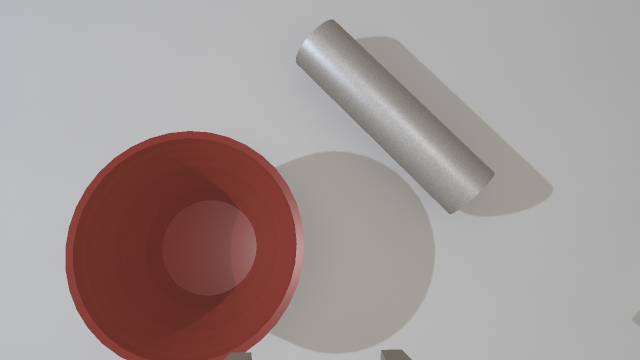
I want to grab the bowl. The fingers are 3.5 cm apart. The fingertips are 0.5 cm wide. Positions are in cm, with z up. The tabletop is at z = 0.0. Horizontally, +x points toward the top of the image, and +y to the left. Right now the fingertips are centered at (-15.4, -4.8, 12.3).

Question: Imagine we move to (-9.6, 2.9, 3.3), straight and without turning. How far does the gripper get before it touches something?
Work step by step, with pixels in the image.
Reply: Path of the gripper's tip: (316, 357) to (163, 190)
Height above the table: 12.3 cm to 3.3 cm
After 12.7 cm, a finger hits the bowl at (118, 190).
Answer: About 12.7 cm

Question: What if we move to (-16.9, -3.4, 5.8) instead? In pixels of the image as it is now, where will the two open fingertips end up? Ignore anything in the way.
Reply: (240, 357) and (324, 355)

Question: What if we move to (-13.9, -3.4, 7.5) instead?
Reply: (234, 286) and (324, 284)
